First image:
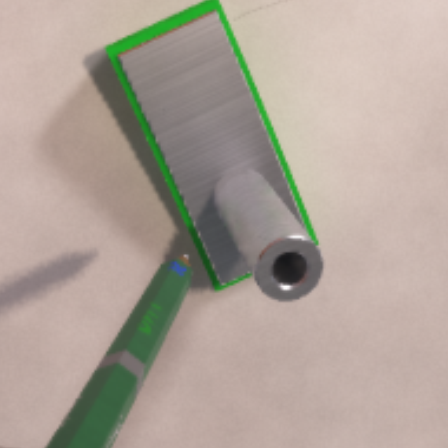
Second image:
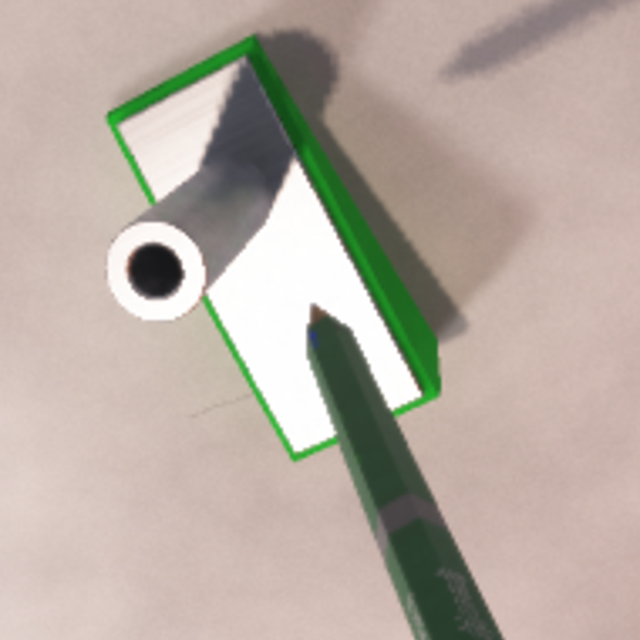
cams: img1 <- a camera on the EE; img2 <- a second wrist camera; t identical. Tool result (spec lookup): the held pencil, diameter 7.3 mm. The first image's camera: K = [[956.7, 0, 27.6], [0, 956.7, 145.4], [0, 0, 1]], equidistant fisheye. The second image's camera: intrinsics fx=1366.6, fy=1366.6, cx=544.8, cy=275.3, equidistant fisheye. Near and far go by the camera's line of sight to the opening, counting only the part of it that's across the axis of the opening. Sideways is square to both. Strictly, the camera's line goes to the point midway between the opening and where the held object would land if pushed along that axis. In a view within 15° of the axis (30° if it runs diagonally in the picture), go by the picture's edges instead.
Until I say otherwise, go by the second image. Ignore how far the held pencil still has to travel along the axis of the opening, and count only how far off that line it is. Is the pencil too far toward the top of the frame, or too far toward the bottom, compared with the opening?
Too far toward the bottom

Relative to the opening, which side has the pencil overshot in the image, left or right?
Right

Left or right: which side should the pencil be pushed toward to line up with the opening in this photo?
left

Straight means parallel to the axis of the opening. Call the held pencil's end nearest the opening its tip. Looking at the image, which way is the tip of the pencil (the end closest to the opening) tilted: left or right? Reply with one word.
left

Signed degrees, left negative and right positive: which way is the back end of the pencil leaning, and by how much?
+18°

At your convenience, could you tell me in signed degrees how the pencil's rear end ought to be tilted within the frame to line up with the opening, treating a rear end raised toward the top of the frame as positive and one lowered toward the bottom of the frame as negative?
+5°

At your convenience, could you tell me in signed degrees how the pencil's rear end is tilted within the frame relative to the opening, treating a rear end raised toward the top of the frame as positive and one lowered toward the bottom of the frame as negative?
-5°

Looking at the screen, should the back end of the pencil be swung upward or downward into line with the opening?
upward
